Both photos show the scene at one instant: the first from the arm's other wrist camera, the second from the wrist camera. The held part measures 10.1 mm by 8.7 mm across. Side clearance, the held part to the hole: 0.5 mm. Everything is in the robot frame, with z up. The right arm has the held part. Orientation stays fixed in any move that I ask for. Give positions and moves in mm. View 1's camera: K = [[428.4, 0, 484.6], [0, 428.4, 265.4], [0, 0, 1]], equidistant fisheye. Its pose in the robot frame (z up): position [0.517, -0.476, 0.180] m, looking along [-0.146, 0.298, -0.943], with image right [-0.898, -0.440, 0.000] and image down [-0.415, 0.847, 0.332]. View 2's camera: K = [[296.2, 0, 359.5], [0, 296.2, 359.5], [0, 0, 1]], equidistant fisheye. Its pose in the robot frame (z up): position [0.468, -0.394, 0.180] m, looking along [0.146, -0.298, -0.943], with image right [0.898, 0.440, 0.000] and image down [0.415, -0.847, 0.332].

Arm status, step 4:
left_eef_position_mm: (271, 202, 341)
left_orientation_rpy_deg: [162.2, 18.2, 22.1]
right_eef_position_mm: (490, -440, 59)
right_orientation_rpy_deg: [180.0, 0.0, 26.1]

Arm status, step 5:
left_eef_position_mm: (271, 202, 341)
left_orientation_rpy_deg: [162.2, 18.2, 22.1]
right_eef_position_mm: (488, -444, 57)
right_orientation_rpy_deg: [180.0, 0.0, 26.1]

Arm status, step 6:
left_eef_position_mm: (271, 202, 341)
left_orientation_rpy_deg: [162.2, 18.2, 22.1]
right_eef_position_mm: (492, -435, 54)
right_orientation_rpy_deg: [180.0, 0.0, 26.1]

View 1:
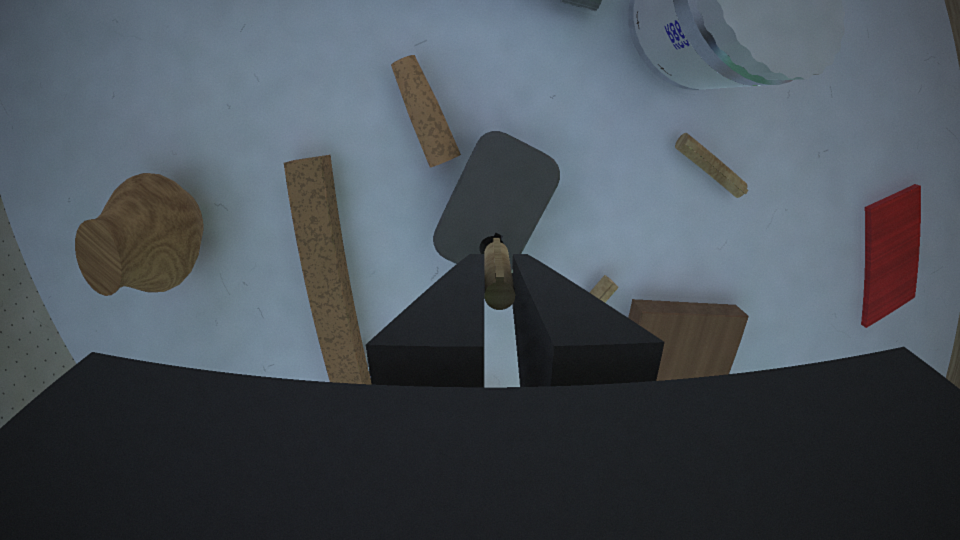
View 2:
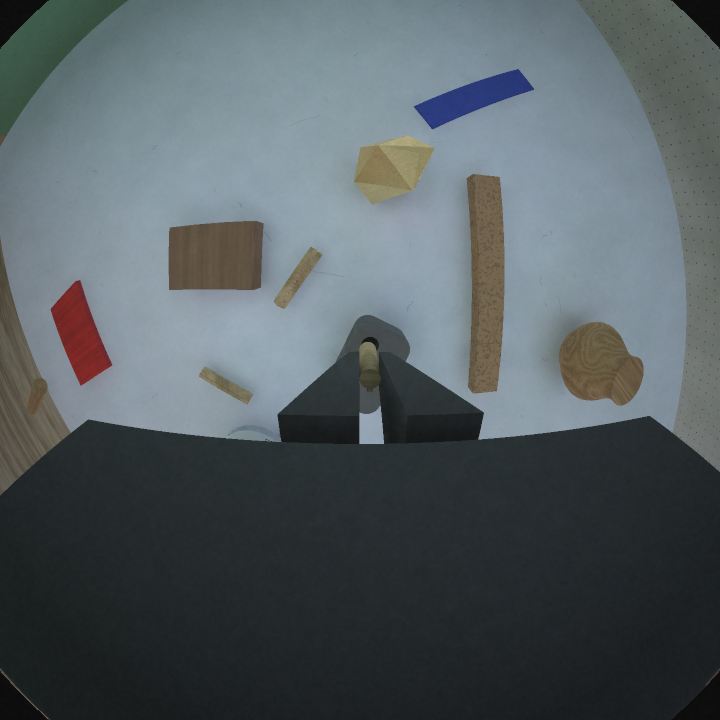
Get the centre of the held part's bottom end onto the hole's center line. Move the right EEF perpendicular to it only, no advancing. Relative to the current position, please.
(1, 1, 0)

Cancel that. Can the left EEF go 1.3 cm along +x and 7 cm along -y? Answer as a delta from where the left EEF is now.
(13, -70, 0)

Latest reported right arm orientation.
[180.0, 0.0, 26.1]

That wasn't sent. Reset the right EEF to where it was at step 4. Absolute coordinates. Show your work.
Now at (492, -435, 54)
Move by (-2, -5, 5)
x: 492 - 2 = 490
y: -435 - 5 = -440
z: 54 + 5 = 59
Final answer: (490, -440, 59)
